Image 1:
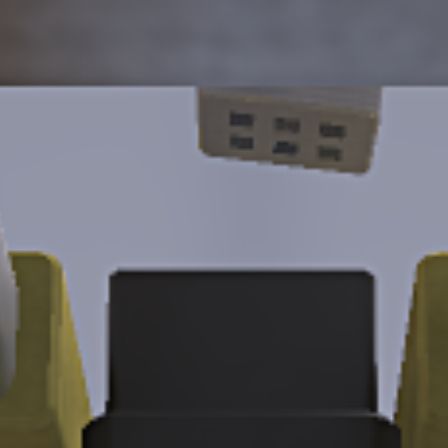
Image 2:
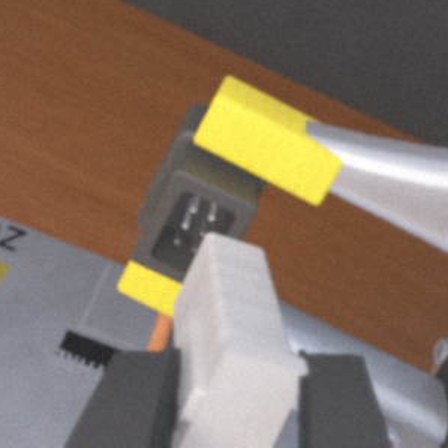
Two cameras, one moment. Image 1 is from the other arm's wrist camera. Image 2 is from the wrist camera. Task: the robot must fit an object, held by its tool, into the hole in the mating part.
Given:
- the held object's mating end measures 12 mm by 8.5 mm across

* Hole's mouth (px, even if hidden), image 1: [243, 323]
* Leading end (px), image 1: [286, 137]
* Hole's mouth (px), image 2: [192, 235]
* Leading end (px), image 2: [218, 278]
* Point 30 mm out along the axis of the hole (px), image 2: [152, 397]
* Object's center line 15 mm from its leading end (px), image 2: [230, 359]
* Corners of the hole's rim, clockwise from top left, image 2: [183, 189], [238, 214], [201, 281], [147, 256]
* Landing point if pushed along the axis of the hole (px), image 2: [226, 232]
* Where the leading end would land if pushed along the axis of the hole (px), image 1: [286, 288]
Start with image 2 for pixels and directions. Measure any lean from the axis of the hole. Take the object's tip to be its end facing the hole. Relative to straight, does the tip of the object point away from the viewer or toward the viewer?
away
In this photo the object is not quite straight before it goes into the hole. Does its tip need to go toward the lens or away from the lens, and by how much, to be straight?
Toward the lens, 4°
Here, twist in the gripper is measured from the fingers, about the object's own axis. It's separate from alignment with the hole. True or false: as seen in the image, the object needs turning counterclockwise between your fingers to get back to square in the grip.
True
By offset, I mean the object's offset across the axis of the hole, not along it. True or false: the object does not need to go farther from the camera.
False
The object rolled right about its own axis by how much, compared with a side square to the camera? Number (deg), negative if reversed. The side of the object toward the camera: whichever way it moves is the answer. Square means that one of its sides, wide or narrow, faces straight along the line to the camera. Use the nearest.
32
